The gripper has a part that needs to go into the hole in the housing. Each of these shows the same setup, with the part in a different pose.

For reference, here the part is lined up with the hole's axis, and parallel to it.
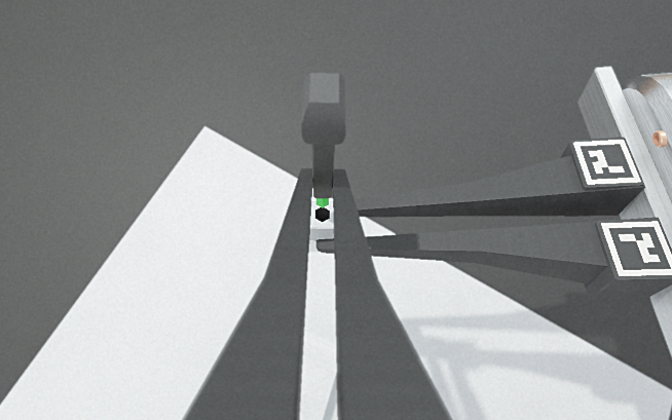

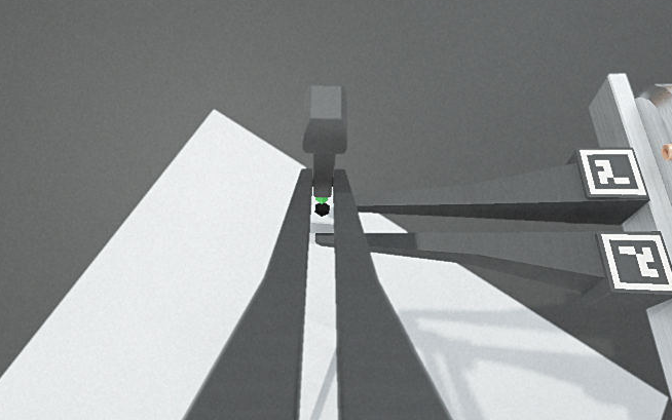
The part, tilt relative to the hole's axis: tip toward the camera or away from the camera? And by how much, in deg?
3° away
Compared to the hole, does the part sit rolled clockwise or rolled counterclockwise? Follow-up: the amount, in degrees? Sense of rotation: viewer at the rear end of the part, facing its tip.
3° counterclockwise
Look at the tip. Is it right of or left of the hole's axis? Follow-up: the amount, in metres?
0.000 m
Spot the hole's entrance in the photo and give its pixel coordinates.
[322, 208]
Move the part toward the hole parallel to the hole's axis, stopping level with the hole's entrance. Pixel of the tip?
[321, 208]
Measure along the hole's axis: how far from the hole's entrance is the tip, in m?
0.010 m

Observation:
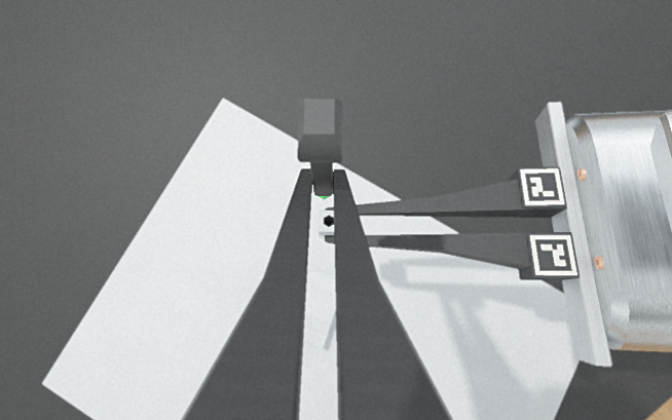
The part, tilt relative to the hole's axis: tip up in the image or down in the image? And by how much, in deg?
3° down
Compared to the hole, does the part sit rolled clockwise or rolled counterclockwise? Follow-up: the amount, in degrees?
0°
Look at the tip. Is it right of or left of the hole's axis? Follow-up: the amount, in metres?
0.003 m left
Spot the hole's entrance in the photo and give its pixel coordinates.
[328, 221]
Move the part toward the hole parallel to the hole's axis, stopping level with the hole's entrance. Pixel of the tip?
[323, 224]
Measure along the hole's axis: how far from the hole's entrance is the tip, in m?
Can't tell exactly when looking along the axis: roughly 0.044 to 0.066 m. A side view would settle it.

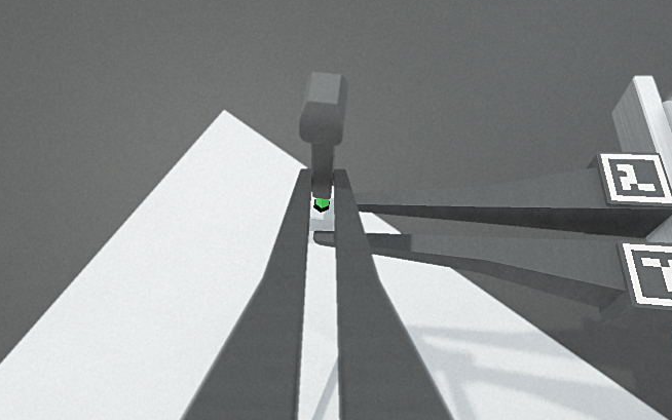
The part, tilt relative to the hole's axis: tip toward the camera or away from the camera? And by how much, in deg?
0°
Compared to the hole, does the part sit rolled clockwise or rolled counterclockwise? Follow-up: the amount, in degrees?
0°
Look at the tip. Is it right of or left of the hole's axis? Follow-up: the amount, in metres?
0.000 m
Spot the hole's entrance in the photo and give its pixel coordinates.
[321, 204]
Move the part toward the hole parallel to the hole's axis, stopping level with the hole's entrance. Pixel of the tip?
[322, 204]
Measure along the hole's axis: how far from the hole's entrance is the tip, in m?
0.002 m

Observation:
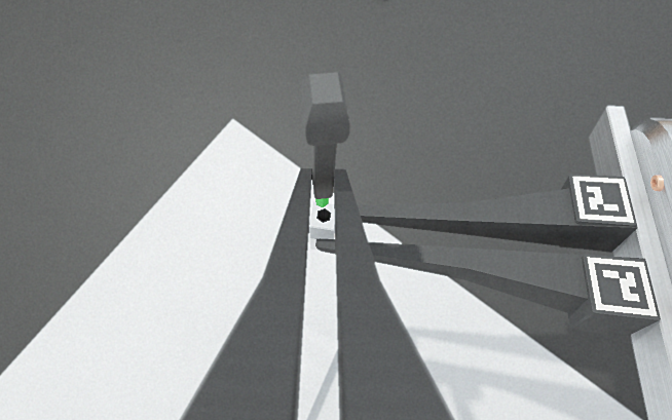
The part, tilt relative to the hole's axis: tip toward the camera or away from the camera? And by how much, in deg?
0°
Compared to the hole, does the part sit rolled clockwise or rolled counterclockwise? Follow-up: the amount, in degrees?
15° counterclockwise
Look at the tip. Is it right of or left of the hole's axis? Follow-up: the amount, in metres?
0.001 m left
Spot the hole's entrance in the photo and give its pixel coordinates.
[323, 215]
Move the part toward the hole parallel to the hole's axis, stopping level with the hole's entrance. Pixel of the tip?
[321, 225]
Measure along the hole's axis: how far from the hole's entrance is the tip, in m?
0.020 m

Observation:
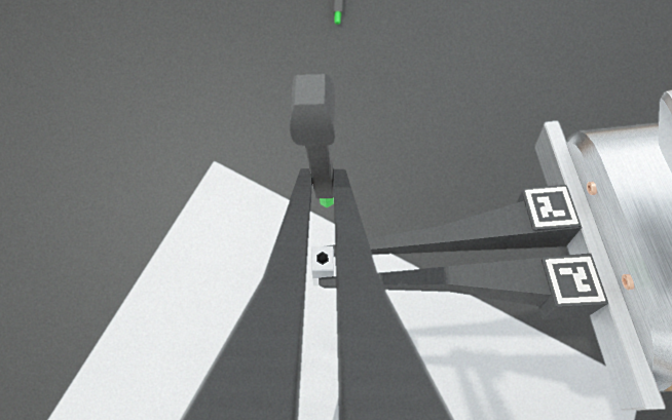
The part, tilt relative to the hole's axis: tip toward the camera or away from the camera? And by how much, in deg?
0°
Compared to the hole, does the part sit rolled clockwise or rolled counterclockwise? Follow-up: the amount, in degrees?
2° clockwise
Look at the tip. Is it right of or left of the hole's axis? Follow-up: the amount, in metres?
0.002 m right
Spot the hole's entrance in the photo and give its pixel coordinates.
[322, 258]
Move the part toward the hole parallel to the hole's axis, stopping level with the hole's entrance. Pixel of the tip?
[327, 253]
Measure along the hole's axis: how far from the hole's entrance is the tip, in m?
0.051 m

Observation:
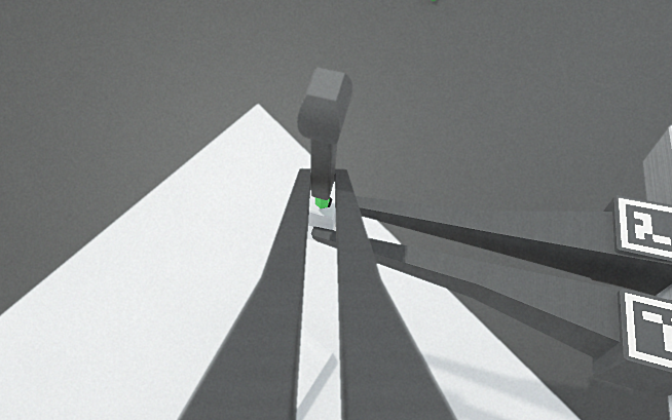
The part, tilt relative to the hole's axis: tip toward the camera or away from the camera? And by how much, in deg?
0°
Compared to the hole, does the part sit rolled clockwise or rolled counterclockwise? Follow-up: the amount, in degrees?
2° counterclockwise
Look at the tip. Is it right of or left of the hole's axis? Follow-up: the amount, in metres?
0.001 m left
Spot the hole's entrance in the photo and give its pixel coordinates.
[324, 200]
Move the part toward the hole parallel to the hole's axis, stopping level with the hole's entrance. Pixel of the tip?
[322, 206]
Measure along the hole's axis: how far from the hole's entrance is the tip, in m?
0.003 m

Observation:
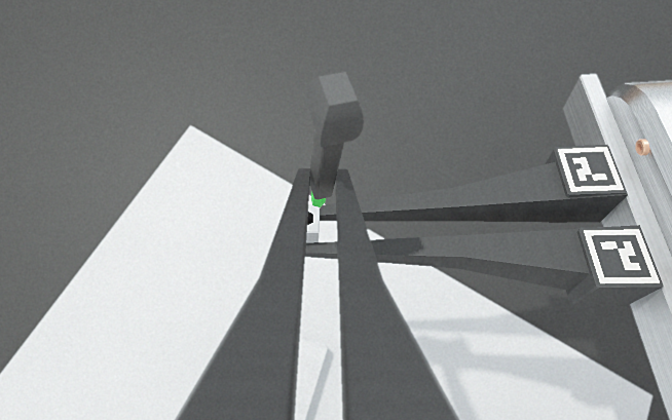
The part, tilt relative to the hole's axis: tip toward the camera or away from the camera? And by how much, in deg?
0°
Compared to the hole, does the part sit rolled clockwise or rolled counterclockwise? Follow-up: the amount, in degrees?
17° counterclockwise
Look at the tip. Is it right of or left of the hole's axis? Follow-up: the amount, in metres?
0.003 m right
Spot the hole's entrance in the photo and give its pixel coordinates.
[305, 218]
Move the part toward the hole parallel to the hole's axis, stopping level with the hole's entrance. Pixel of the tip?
[316, 213]
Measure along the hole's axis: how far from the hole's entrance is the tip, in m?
0.009 m
